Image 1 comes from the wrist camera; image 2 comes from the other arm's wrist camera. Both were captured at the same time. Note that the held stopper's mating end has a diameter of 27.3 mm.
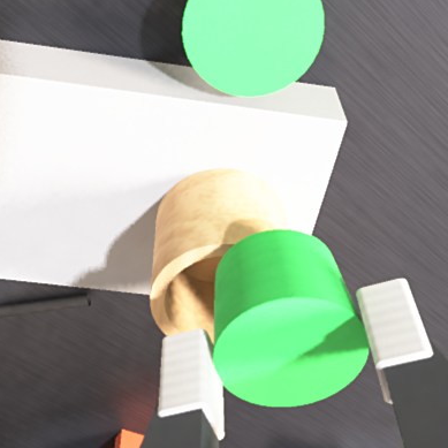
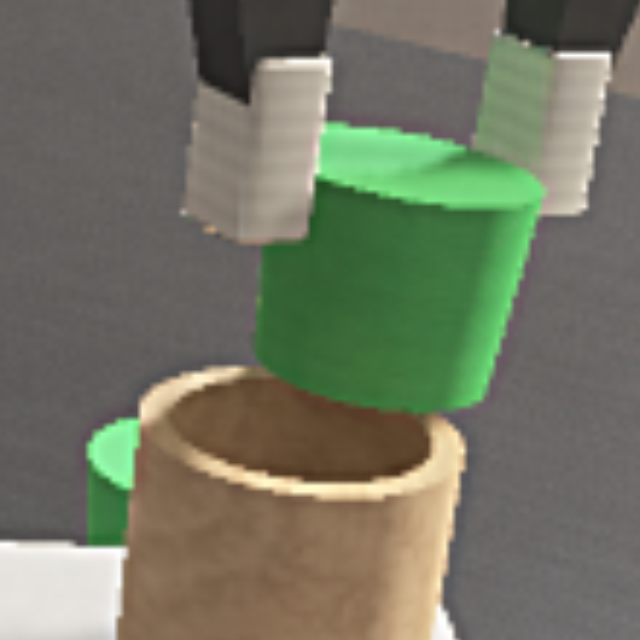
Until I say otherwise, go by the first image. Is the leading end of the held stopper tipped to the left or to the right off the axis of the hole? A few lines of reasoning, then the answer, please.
Leading end at [275, 277]
20 mm back along its center line: [288, 345]
If it were straight, that would be at [284, 346]
The difference has a component of 4.4 px to the right
At about 5.34 px/mm, that's 4.4 / 5.34 = 0.8 mm
Its rear end leans asin(0.8 / 20) = 2° that way, so its leading end points to the left
Final answer: Left
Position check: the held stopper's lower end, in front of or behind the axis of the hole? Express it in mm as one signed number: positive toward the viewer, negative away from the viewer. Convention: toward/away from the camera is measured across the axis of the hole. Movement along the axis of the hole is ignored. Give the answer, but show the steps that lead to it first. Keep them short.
The first image: leading end at [275, 277], hole at [225, 303]
The second image: leading end at [369, 367], hole at [302, 428]
Let g be the gap along the axis, d the offset away from the first image's camera, and s the offset to the right in the first image
s ≈ 11.2 mm
In the first image it looks -4.9 mm out along the axis: 0.68 g + 0.73 d - 0.04 s = -4.9
In the second image it looks 7.5 mm out along the axis: 0.93 g - 0.34 d + 0.16 s = 7.5
Solving: g = 2.9 mm, d = -8.8 mm
Final answer: 8.8
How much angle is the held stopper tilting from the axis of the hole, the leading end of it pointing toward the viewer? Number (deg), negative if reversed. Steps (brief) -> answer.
If it were straight, the held stopper would be seen about 41° from end-on
It's seen about 41° from end-on
Its rear end leans 41 - 41 = 0°
Final answer: 0
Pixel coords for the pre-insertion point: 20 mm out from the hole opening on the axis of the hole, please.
[228, 370]
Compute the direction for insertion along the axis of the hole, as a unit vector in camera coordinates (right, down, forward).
[0.00, -0.64, 0.76]
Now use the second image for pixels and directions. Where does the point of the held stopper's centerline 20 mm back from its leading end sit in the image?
[403, 190]
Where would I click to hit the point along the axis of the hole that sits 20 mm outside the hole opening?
[328, 244]
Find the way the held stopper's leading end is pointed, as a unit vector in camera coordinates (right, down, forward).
[-0.21, 0.89, 0.41]
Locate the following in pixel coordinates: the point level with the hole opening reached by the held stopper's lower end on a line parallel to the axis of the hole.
[365, 392]
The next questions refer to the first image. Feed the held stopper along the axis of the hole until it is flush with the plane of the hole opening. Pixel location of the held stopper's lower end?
[273, 269]
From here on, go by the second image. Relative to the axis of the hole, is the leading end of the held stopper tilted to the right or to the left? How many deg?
Left, 2°
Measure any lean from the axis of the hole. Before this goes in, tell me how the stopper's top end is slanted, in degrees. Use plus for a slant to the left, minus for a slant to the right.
-2°
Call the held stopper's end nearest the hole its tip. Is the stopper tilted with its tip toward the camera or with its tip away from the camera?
It's tilted 2° with its tip toward the camera.
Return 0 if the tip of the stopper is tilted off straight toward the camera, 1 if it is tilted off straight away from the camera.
0
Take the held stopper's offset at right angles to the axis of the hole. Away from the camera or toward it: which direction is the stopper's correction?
Toward the camera.
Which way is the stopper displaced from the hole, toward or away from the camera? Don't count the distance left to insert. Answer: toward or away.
away
